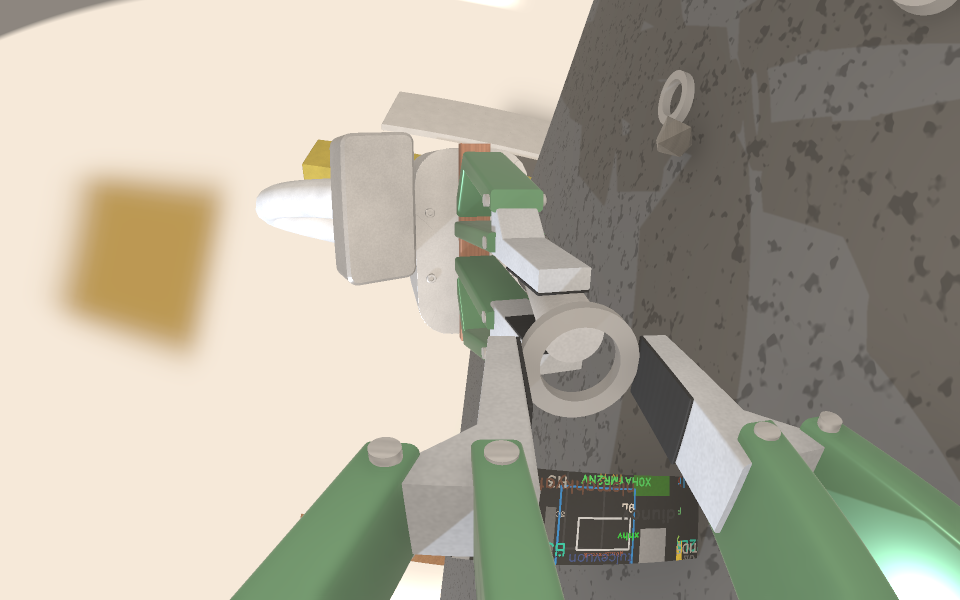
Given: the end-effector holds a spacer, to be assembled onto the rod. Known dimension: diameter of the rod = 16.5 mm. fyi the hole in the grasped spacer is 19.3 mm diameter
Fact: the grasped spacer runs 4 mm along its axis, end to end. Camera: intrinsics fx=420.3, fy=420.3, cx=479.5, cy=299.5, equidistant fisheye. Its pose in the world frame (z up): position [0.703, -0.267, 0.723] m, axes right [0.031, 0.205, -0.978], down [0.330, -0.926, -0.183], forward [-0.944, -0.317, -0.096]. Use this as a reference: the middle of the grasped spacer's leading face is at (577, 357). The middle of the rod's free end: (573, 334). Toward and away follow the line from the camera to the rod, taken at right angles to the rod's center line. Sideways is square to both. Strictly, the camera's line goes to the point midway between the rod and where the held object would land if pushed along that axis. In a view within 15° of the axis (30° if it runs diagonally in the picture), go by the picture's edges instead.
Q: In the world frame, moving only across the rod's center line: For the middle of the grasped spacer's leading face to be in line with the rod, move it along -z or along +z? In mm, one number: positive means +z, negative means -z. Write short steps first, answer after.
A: Move right ≈ 1.7 mm, along [0.03, 0.64, -0.77]
Move farther from the camera ≈ -1.6 mm, along [0.03, -0.77, -0.63]
z: 1.7 × -0.77 + -1.6 × -0.63 = -0.3 mm
So: -0.3
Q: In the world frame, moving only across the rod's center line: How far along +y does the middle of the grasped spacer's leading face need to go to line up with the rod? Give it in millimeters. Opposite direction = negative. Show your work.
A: Move right ≈ 1.7 mm, along [0.03, 0.64, -0.77]
Move farther from the camera ≈ -1.6 mm, along [0.03, -0.77, -0.63]
y: 1.7 × 0.64 + -1.6 × -0.77 = 2.3 mm
So: 2.3
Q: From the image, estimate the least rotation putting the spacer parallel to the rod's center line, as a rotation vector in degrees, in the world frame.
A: [0, -1, 0]
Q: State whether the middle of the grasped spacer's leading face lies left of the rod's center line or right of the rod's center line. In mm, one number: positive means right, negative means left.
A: -1.7
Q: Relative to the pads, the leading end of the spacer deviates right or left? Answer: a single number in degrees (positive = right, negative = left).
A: -1
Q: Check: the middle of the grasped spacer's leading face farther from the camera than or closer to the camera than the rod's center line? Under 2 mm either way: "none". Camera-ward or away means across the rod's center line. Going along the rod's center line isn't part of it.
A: none
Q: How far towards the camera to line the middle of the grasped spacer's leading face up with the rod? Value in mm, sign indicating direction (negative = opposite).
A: 1.6
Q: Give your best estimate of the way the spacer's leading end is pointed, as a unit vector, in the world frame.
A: [-1.00, 0.00, -0.03]
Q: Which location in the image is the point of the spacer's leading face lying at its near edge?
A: (553, 307)
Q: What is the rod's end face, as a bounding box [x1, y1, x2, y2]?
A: [542, 304, 604, 362]
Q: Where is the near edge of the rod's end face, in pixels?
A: (560, 307)
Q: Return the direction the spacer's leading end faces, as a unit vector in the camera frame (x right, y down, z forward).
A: [0.00, -0.33, 0.95]
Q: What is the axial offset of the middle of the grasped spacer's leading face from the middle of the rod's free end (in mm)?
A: 9.2 mm
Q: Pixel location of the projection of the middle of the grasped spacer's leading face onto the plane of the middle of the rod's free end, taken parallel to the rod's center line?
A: (569, 341)
